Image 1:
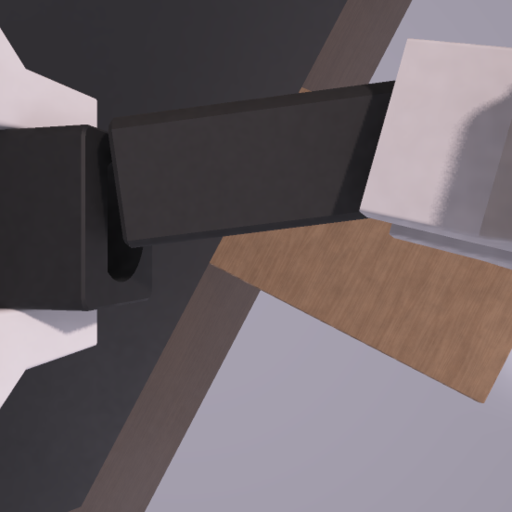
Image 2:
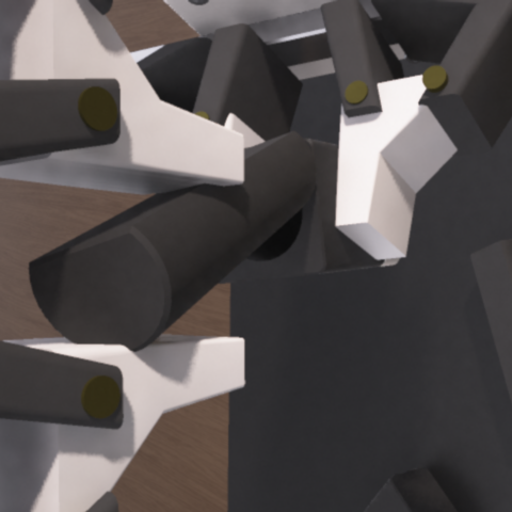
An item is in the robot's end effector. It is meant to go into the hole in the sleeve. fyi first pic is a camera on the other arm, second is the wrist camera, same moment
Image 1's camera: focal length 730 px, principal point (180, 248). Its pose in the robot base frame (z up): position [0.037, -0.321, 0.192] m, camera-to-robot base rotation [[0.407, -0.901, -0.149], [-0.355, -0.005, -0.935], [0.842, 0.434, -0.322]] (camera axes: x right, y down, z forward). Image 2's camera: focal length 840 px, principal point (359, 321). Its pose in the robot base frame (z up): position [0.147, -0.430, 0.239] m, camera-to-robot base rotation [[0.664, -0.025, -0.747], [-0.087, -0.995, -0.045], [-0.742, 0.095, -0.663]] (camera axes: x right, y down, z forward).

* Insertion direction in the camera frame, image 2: [0.38, -0.10, 0.92]
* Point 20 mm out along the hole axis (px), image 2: (198, 211)
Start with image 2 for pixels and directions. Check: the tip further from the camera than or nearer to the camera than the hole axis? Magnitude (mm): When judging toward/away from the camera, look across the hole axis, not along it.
Nearer, 3.1 mm
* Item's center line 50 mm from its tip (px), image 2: (142, 255)
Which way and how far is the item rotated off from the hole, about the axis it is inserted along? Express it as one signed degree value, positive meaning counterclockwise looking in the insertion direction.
+10°
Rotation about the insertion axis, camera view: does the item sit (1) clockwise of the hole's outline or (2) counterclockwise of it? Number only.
2
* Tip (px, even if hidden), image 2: (270, 170)
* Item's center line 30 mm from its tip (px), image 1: (346, 154)
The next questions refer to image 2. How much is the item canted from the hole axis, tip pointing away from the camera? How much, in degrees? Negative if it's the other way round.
+10
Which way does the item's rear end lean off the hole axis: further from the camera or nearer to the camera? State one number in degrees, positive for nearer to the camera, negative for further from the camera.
+10
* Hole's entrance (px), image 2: (259, 213)
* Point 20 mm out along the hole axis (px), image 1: (260, 218)
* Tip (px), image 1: (119, 183)
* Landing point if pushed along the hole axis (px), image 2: (277, 170)
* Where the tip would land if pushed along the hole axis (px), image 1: (101, 184)
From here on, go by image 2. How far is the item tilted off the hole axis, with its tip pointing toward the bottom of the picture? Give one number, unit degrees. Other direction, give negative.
-15
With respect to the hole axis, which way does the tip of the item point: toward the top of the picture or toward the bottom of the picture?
Up
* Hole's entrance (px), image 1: (122, 220)
